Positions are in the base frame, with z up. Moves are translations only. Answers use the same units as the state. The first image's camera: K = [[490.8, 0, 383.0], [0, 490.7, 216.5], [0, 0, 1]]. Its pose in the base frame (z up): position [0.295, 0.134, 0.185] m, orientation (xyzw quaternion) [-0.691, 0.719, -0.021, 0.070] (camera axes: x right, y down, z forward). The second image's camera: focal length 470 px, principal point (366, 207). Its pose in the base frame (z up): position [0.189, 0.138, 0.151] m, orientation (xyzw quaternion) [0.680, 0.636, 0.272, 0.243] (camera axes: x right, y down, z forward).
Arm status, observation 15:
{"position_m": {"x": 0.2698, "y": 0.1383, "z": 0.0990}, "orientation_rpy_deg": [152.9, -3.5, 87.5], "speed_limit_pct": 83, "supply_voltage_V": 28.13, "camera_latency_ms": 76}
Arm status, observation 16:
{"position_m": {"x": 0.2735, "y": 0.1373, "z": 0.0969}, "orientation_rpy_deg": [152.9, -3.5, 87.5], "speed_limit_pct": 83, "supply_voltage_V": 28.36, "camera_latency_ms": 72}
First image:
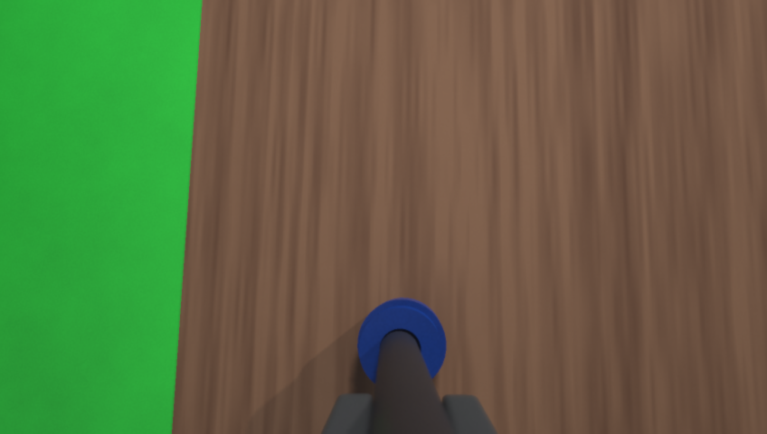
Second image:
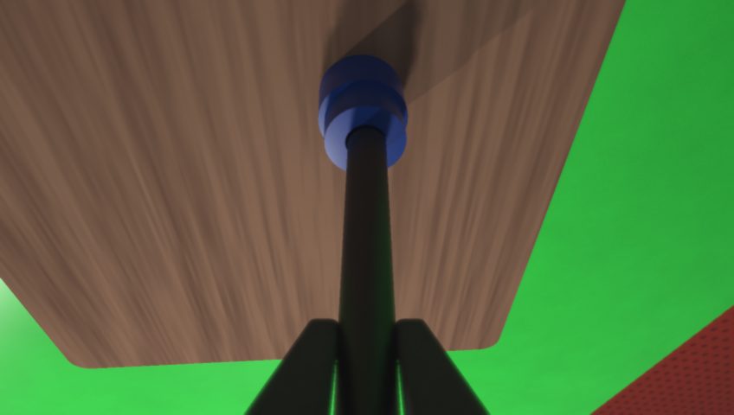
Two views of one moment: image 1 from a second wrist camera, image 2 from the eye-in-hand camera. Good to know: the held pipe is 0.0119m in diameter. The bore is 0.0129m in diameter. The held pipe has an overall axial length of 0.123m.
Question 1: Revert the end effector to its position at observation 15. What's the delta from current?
{"x": -0.0037, "y": 0.0010, "z": 0.0021}
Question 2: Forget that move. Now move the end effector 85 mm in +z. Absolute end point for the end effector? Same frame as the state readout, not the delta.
{"x": 0.2735, "y": 0.1373, "z": 0.1819}
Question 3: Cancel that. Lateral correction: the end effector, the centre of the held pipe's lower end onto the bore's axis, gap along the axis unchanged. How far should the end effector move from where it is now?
{"x": 0.0001, "y": -0.0003, "z": 0.0000}
